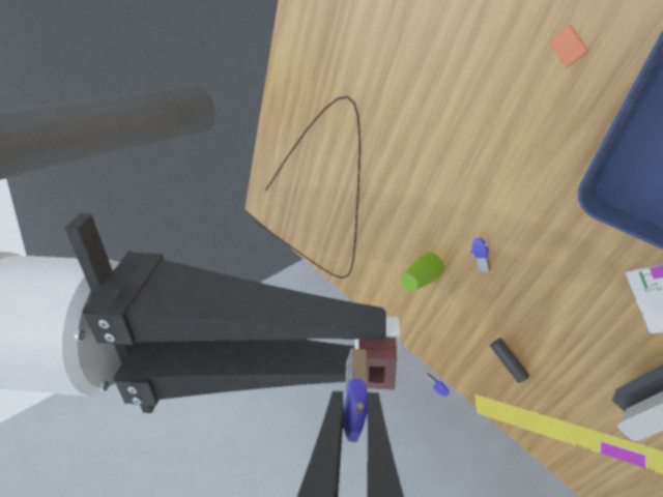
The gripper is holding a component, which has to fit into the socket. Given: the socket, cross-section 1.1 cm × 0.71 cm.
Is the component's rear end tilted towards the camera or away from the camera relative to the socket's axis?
Away
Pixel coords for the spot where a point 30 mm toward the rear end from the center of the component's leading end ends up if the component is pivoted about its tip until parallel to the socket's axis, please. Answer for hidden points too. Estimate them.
[354, 420]
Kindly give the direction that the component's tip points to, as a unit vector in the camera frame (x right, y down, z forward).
[0.07, -0.66, 0.75]
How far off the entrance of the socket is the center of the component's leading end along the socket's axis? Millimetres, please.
1 mm
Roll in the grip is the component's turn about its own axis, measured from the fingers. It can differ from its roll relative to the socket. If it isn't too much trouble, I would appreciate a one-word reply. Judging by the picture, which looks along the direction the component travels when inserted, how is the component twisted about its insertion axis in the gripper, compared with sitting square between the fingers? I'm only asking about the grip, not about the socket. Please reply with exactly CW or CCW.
CW
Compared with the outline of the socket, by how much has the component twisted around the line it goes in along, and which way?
Clockwise, 12°.
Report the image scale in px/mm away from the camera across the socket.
1.5
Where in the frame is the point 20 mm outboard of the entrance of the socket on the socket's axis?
[377, 415]
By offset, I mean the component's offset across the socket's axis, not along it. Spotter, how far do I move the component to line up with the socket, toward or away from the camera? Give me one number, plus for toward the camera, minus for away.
-12 mm
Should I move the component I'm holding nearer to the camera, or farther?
I should move it farther.
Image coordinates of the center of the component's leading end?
[356, 356]
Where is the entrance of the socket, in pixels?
[376, 374]
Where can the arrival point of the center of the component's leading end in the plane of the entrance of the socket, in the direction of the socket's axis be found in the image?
[356, 354]
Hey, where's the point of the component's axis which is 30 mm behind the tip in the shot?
[354, 424]
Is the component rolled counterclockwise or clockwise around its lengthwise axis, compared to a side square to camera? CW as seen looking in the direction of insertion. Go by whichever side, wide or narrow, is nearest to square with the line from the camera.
Clockwise
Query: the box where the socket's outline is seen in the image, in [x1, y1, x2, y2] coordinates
[368, 366, 385, 383]
